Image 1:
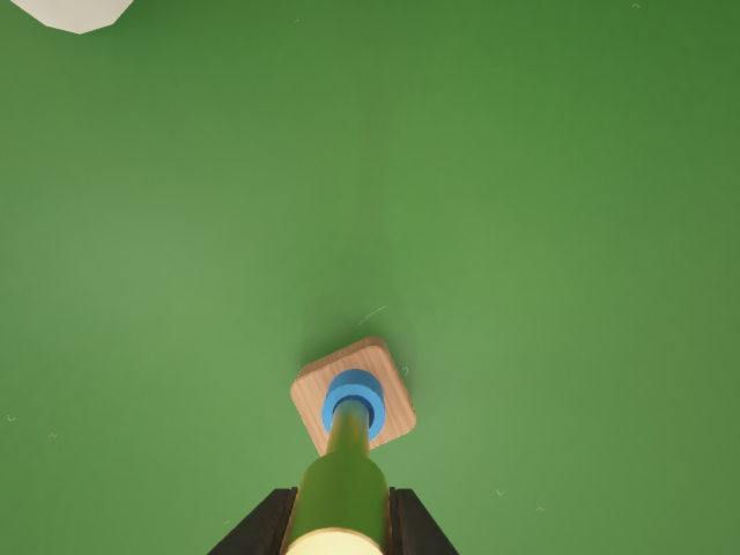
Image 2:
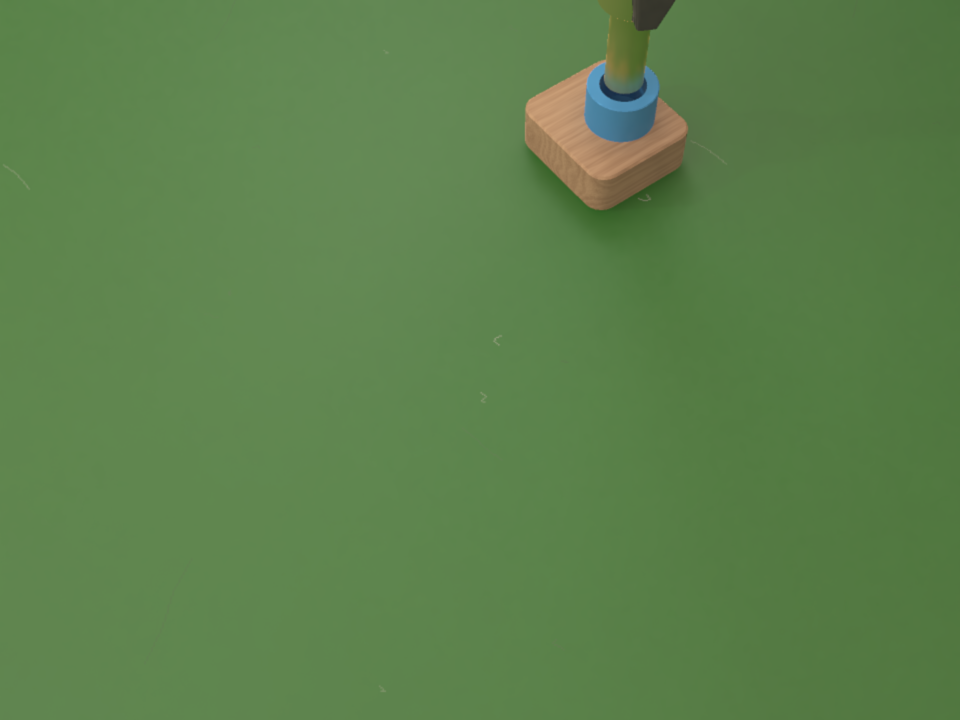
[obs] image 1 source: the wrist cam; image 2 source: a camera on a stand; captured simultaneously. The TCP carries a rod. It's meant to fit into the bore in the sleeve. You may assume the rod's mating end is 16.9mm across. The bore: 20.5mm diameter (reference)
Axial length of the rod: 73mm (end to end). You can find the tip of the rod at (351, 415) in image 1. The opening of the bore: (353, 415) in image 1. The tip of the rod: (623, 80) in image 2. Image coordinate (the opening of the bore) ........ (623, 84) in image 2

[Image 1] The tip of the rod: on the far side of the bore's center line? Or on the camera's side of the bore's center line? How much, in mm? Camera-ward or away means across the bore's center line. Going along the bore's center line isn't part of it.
0.3 mm to the camera's side
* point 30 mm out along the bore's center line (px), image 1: (349, 458)
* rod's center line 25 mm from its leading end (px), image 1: (347, 450)
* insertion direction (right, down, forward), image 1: [0.00, -0.05, 1.00]
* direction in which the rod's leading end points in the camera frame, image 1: [-0.01, -0.05, 1.00]
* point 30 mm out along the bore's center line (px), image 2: (629, 30)
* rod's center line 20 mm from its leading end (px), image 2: (627, 45)
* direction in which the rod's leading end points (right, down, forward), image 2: [0.01, 0.53, 0.85]
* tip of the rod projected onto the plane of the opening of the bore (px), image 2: (623, 82)
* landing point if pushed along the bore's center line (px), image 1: (351, 414)
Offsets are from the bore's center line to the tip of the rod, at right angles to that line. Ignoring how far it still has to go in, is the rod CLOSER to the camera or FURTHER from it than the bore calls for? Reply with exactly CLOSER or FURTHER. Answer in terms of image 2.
FURTHER
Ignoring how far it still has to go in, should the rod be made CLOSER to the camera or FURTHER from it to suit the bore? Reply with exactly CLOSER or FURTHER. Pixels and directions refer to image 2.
CLOSER
